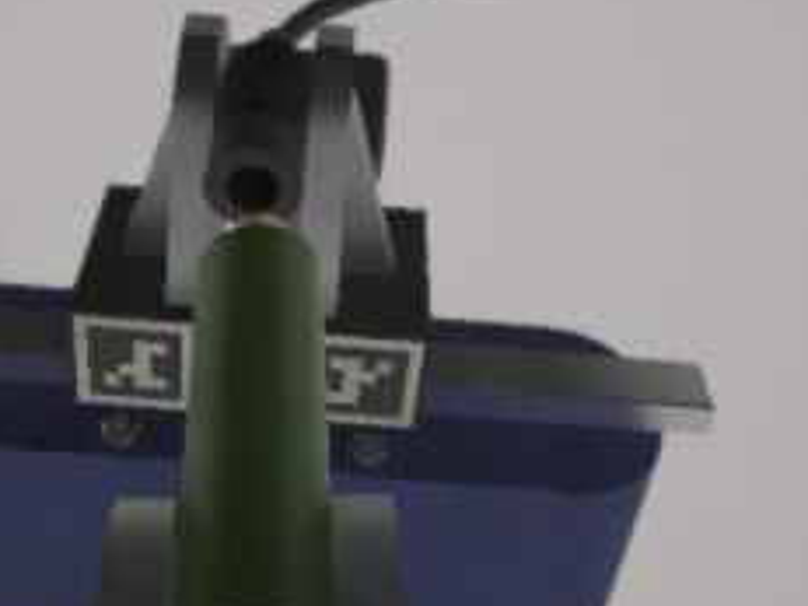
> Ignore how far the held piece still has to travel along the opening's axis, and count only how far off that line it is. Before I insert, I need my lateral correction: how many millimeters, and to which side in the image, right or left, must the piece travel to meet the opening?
1.4 mm, left
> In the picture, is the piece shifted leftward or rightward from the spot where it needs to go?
It's shifted rightward.
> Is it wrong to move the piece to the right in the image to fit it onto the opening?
Yes
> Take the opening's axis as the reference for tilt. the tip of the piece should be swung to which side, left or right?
right
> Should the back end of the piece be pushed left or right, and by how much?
Left, 4°
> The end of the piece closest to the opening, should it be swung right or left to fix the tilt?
It should be swung right.
